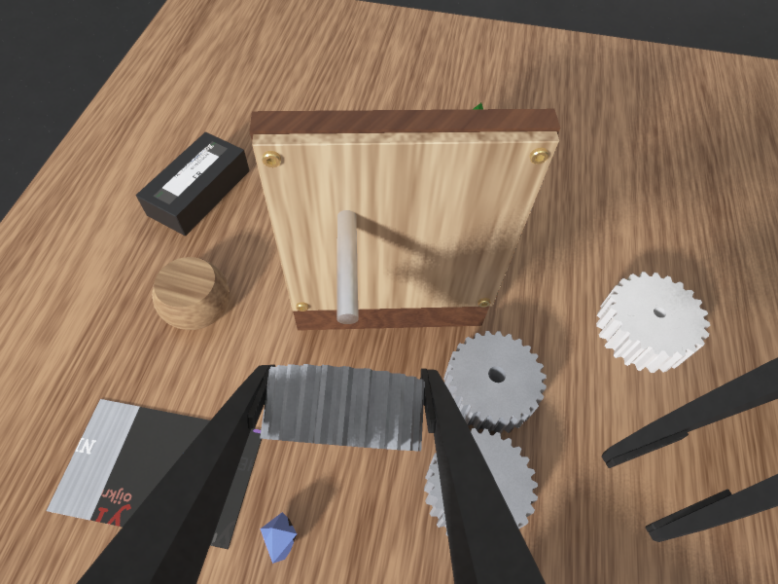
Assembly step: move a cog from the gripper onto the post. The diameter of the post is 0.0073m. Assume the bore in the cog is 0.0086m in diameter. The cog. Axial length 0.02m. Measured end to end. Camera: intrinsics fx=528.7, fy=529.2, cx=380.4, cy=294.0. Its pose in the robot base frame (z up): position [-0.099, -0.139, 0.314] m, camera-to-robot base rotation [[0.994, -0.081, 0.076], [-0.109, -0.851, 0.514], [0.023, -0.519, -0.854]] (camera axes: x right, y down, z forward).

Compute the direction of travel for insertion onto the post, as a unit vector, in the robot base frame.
[0.07, 1.00, 0.00]
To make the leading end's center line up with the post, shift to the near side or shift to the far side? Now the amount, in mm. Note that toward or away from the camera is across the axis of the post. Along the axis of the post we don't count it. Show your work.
Leading end at (347, 376), post at (347, 319)
Gap along the axis ≈ 22.3 mm
Pushed straight on, it lands at (347, 313)
Its miss has a component of 5.4 px to the near side
Scale that way ≈ 1.45 px/mm
Offset = 5.4 / 1.45 = 3.7 mm
=> 3.7 mm to the far side
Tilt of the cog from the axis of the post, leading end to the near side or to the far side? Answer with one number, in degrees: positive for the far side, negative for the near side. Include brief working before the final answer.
If it were straight, the cog would be seen about 68° from end-on
It's seen about 84° from end-on
Its tail end leans 84 - 68 = 16° to the far side, so its leading end points to the near side
=> -16
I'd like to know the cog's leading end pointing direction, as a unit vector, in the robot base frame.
[0.17, 0.95, 0.27]
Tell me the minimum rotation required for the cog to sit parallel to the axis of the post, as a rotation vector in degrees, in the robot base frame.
[-16, 1, 6]
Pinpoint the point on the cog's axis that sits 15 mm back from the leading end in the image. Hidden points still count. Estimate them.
(342, 426)
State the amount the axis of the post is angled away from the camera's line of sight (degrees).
61
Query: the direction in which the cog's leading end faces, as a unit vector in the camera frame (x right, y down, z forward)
[0.08, -0.96, 0.27]
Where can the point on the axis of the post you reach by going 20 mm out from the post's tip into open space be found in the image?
(348, 374)
